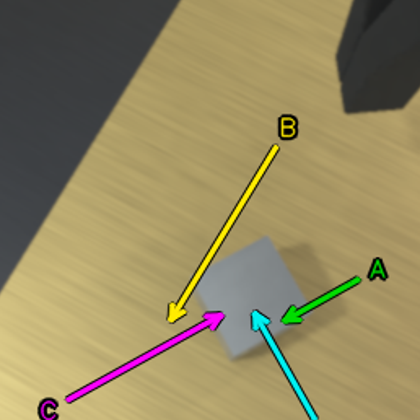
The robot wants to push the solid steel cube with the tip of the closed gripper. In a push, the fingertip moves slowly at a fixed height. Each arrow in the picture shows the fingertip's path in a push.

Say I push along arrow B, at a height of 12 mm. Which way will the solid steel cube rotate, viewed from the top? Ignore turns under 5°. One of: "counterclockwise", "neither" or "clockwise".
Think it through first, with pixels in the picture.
The push goes from (275, 147) to (171, 319).
In the picture, it goes mostly down.
The center of mass is at (248, 300).
The push's line passes left of the center of mass.
Pushing down, left of the center of mass, turns it counterclockwise.
Answer: counterclockwise
